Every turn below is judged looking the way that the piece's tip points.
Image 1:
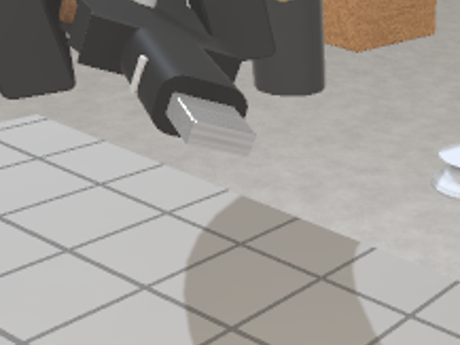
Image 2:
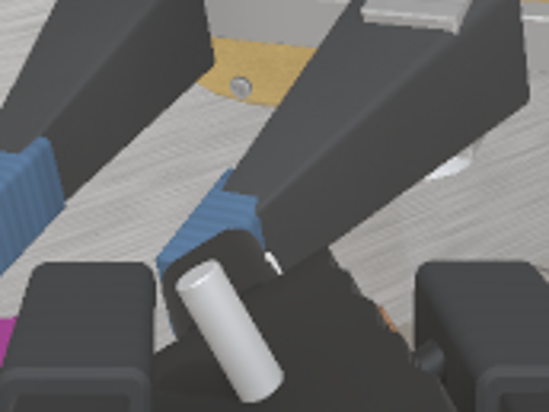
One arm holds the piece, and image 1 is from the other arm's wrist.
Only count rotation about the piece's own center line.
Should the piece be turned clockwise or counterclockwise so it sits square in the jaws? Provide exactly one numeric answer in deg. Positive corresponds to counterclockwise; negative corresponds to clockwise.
-30
